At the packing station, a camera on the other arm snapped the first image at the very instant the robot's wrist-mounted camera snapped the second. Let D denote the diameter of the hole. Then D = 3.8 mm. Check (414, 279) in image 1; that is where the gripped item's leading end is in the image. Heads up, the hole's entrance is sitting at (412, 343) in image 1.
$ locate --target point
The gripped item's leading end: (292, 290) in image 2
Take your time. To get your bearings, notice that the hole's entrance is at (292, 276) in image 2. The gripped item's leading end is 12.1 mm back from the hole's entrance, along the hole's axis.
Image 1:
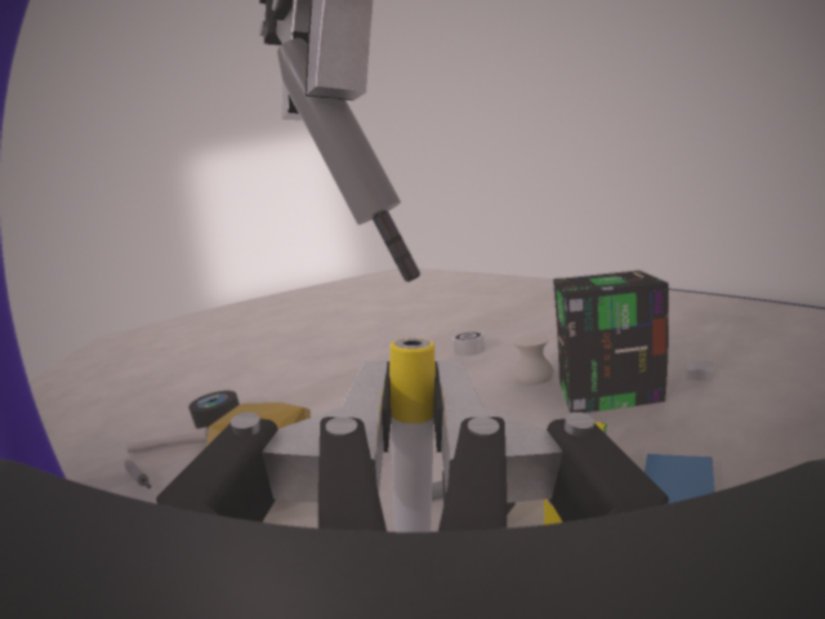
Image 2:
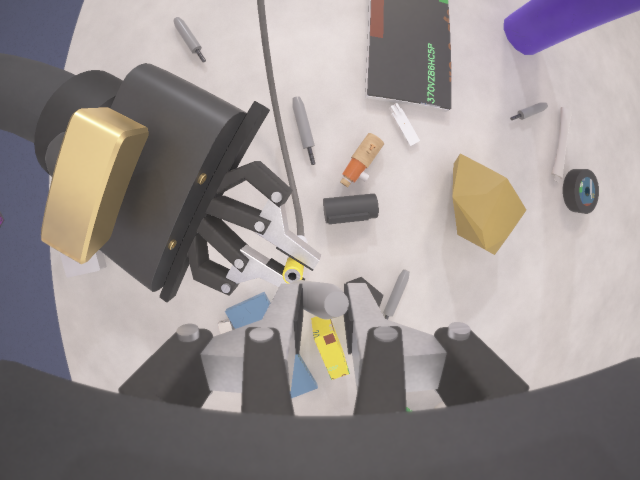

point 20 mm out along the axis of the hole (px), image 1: (412, 237)
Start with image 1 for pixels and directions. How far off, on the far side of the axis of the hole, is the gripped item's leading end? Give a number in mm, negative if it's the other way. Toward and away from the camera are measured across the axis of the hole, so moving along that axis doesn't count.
1
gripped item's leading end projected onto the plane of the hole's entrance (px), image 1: (413, 341)
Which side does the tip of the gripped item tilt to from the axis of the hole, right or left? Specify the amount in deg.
27° right
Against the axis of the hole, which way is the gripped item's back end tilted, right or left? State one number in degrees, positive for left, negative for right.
27
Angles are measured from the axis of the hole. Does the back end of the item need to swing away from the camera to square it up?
No
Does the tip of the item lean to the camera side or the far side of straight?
It leans to the camera side, by 3°.
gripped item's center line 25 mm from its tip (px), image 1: (352, 163)
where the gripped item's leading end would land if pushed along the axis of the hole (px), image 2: (294, 278)
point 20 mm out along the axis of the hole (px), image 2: (287, 297)
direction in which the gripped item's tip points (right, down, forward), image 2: [-0.27, 0.10, 0.96]
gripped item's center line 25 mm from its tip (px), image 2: (306, 295)
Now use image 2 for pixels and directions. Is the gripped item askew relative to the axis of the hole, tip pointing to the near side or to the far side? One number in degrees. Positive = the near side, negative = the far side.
-25
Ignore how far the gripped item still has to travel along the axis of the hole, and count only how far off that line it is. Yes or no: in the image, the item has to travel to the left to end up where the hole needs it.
Yes
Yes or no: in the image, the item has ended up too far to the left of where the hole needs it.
No
